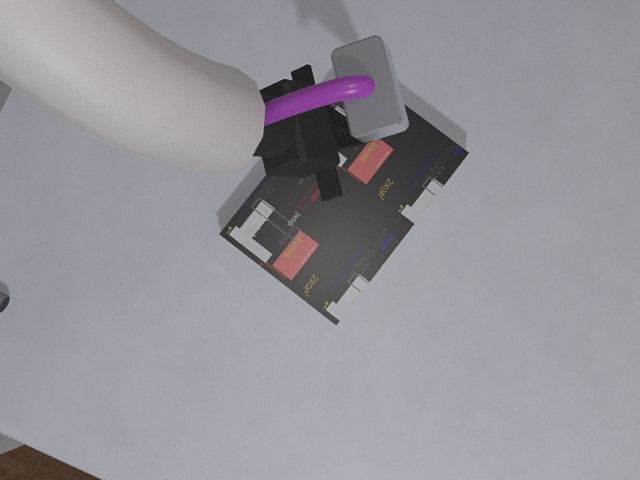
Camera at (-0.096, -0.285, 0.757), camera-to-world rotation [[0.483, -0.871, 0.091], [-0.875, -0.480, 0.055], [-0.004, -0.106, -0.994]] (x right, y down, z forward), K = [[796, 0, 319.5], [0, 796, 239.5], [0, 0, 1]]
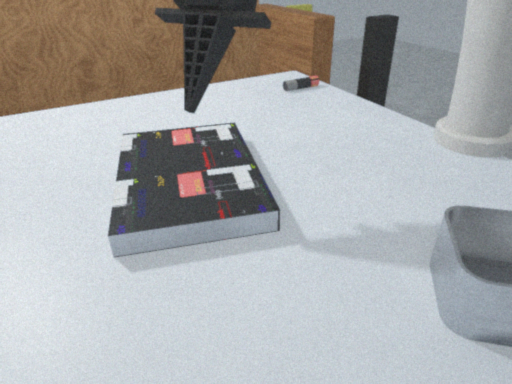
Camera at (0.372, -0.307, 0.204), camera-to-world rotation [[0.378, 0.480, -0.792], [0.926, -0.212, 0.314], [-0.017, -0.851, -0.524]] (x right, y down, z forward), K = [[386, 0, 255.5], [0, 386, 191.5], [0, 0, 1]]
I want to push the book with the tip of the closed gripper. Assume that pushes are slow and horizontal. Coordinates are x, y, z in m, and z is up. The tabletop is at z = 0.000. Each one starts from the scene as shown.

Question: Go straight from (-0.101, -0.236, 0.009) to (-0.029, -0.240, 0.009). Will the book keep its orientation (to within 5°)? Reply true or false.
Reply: true

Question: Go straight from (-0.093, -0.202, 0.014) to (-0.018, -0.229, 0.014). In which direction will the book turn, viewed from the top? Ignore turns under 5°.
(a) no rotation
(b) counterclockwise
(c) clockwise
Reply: a
